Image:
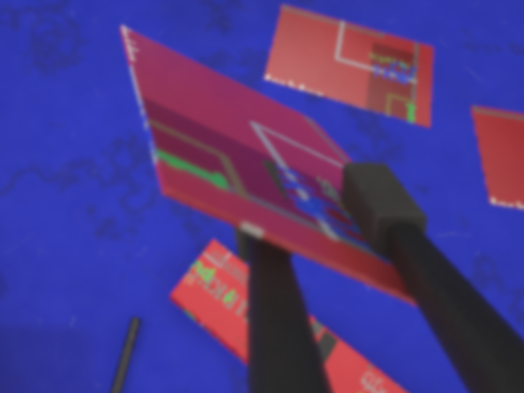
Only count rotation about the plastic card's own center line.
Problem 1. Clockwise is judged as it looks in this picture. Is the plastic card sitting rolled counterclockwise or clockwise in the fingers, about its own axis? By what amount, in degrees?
clockwise, 27.0 degrees
